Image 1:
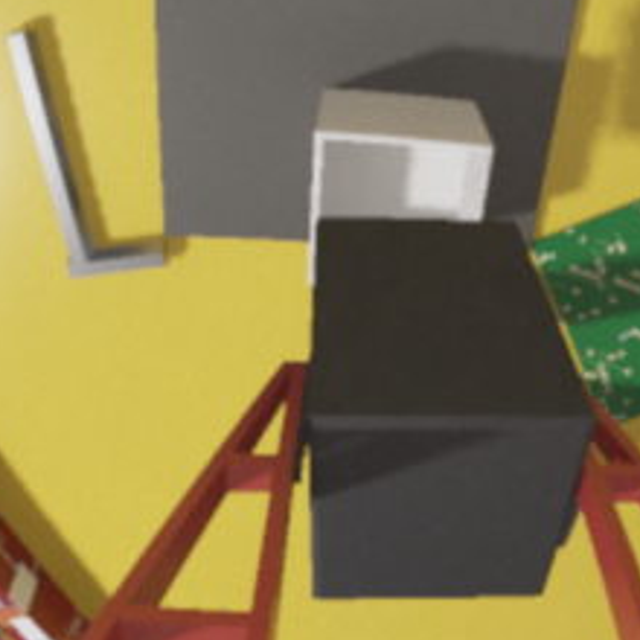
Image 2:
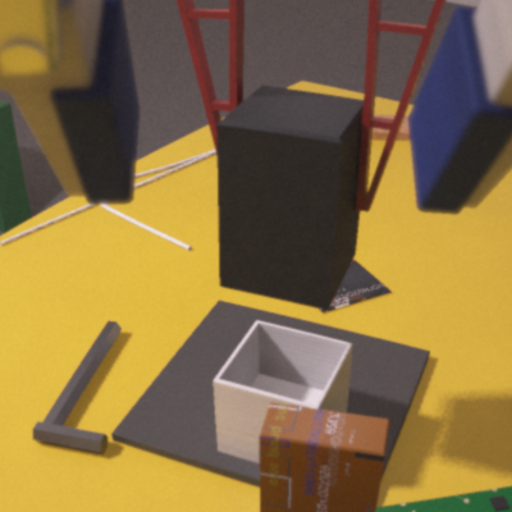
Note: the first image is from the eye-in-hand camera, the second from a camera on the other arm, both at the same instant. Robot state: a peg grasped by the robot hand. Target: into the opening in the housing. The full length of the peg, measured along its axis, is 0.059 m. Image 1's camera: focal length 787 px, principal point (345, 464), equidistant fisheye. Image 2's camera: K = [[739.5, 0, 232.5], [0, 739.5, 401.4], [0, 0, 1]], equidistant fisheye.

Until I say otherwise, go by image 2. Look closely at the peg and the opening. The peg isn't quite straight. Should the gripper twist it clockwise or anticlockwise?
clockwise
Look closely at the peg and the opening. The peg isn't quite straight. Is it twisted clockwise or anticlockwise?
anticlockwise
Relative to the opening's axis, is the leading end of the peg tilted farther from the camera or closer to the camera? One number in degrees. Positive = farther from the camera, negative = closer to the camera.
1
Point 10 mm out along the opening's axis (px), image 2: (285, 339)
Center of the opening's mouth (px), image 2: (285, 361)
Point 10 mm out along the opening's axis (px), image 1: (398, 235)
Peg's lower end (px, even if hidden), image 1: (410, 300)
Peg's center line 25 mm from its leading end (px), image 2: (293, 207)
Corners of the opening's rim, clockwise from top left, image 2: (258, 322), (348, 344), (315, 405), (218, 378)
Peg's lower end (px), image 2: (290, 271)
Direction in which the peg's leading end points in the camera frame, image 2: [0.00, 0.73, 0.68]
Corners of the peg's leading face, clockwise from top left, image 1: (321, 219), (507, 224), (486, 372), (322, 370)
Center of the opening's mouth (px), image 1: (397, 217)
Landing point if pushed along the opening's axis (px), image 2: (288, 361)
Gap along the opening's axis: 39.4 mm
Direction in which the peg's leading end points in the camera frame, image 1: [-0.01, -0.68, 0.73]
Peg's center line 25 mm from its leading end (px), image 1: (421, 375)
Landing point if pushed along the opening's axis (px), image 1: (402, 215)
